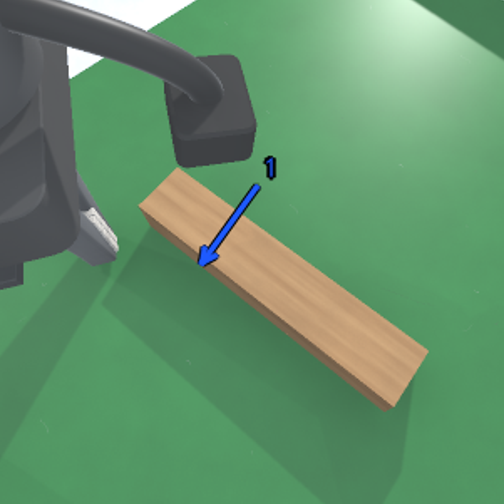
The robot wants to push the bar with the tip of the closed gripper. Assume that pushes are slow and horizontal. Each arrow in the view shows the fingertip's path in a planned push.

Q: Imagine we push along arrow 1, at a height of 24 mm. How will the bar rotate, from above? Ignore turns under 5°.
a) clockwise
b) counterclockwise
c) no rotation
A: b
